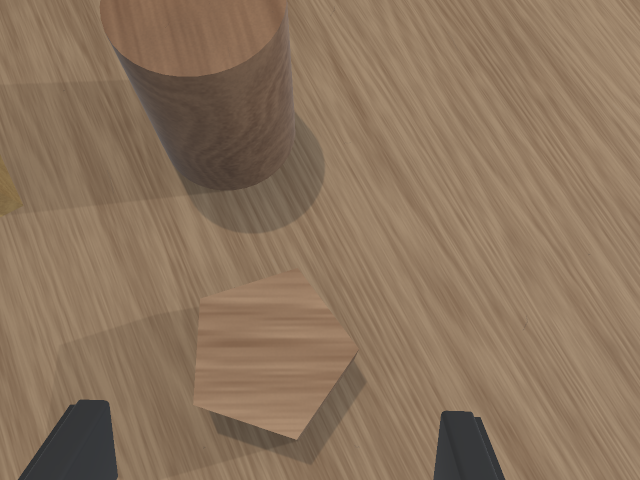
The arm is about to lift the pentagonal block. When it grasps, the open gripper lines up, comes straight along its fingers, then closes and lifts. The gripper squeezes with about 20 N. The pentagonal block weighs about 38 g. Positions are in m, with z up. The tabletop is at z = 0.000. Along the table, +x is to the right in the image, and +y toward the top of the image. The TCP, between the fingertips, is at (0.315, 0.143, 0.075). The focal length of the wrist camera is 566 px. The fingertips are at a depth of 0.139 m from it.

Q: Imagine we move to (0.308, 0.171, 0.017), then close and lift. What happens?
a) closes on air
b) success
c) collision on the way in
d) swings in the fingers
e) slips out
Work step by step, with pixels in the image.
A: Open fingertips: (158, 359) and (379, 366)
Their height above the table: 0.017 m
Way in: clear.
The fingers overlap it by 0.023 m from their tips.
Width at the pads: 0.055 m
Once gripped, the pads press on it head-on.
Weight: about 38 g
Center of mass: (272, 355)
The pads can hold that.
Answer: b
